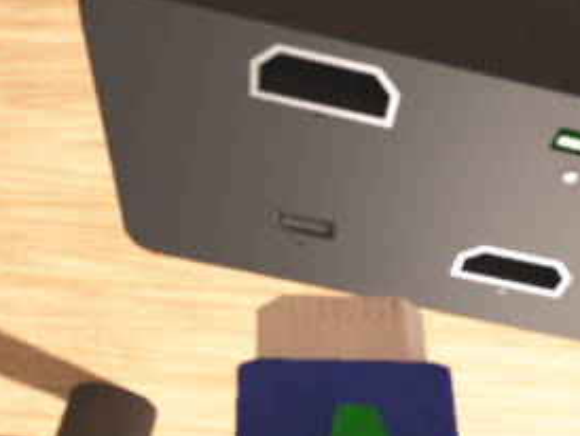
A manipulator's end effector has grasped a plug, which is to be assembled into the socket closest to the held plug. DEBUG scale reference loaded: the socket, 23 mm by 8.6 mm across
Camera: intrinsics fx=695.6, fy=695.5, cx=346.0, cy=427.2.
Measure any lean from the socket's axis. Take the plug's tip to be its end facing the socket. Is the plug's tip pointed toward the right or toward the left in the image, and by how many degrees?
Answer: Toward the left, 10°
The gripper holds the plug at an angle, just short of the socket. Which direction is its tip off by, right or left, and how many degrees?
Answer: Left, 10 degrees
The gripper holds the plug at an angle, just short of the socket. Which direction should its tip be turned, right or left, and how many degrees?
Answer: Right, 10 degrees
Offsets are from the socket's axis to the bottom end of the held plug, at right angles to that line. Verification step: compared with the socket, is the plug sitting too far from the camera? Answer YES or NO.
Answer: NO
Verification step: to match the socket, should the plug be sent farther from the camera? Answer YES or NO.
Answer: YES
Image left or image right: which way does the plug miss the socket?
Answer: Image right
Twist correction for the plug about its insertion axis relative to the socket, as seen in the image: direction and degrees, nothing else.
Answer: clockwise 3°
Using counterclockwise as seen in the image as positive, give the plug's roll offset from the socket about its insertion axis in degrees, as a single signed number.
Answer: 3
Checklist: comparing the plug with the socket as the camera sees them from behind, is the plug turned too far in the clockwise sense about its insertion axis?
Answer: No
